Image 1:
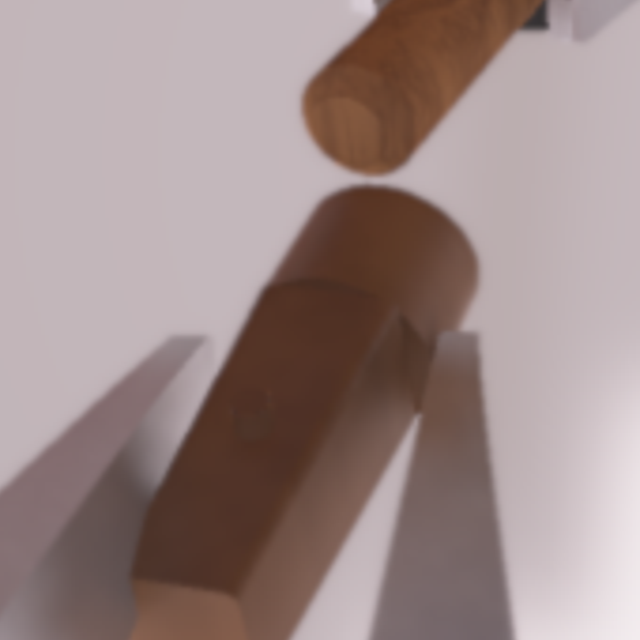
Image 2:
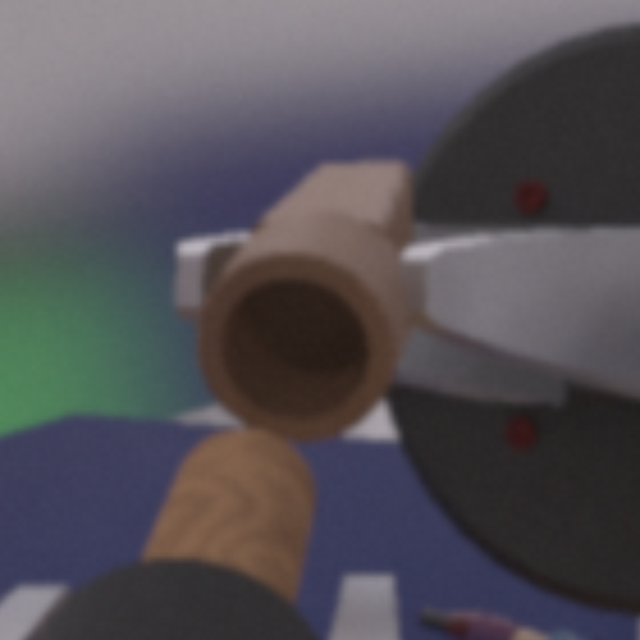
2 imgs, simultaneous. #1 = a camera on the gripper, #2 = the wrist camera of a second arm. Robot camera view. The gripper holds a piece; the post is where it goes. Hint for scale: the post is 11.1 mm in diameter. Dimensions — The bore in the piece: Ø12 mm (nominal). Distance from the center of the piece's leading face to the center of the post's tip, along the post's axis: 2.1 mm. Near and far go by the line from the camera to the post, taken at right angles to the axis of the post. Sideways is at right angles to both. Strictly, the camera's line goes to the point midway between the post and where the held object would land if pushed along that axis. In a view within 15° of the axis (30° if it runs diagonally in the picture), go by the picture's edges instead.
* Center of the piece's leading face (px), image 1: (392, 257)
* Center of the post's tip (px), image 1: (347, 133)
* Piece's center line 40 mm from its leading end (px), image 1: (195, 622)
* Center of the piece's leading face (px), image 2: (294, 349)
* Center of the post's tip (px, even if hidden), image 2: (248, 486)
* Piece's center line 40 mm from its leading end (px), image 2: (364, 219)
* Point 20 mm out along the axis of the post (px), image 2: (271, 413)
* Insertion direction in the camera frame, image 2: [0.02, 0.27, -0.96]
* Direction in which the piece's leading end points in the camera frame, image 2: [-0.07, 0.33, -0.94]
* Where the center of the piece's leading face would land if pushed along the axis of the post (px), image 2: (292, 356)
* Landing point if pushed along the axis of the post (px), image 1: (402, 244)

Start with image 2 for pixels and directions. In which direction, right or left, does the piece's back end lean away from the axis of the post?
Right

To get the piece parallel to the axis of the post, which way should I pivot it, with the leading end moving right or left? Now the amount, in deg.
Right, 4.0°

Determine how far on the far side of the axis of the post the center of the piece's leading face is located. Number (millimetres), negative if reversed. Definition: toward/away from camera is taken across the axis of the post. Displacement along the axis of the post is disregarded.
-11.4

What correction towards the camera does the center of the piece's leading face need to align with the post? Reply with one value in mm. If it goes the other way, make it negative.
-11.4

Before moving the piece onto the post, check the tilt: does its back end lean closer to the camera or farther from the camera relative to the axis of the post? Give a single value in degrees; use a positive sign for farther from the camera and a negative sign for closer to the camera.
-5.1

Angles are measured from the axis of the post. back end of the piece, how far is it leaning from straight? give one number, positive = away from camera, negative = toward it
-5.1°
